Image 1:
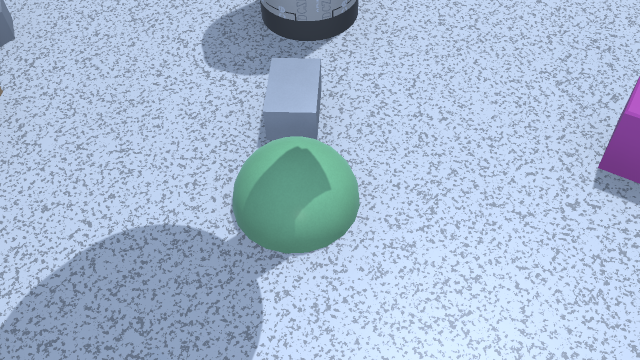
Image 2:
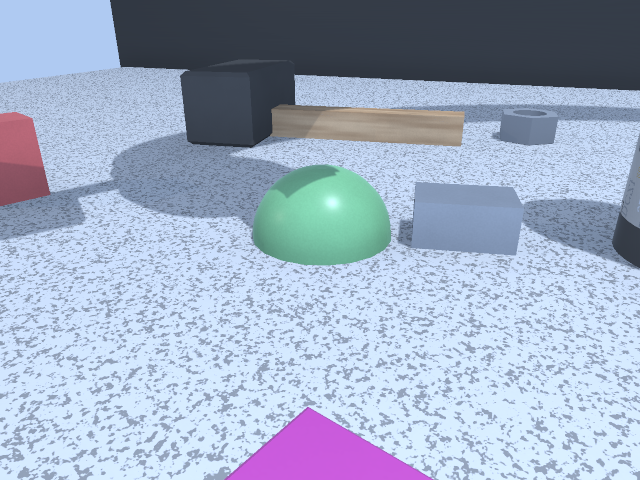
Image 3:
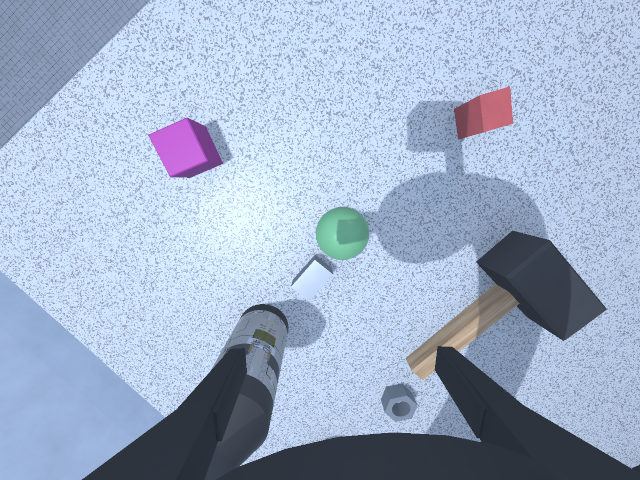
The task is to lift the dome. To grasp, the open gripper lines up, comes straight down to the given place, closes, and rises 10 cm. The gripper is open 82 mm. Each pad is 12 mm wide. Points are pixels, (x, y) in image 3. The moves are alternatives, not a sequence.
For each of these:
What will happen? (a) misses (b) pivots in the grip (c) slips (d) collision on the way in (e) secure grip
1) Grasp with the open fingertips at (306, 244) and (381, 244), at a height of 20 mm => c
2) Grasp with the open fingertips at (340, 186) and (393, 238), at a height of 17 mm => a
